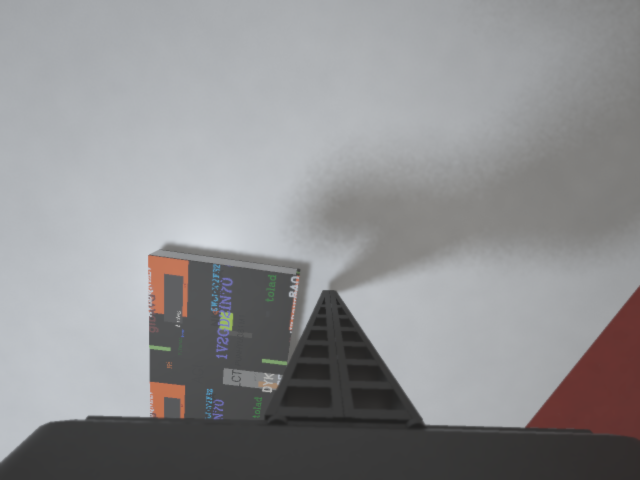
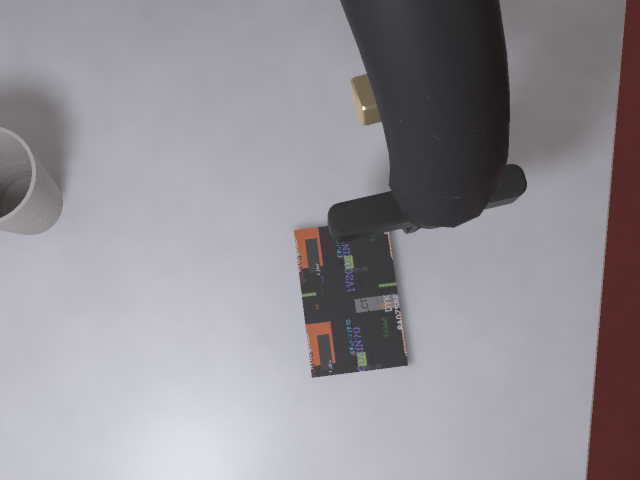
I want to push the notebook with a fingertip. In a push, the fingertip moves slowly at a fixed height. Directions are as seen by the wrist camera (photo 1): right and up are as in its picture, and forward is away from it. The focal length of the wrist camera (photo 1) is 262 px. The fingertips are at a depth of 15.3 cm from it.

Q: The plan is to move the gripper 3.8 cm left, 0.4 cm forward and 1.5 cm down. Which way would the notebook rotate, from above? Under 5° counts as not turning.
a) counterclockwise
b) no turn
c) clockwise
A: a

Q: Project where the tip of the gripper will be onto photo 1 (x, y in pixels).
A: (265, 319)

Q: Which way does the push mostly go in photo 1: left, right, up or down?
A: left
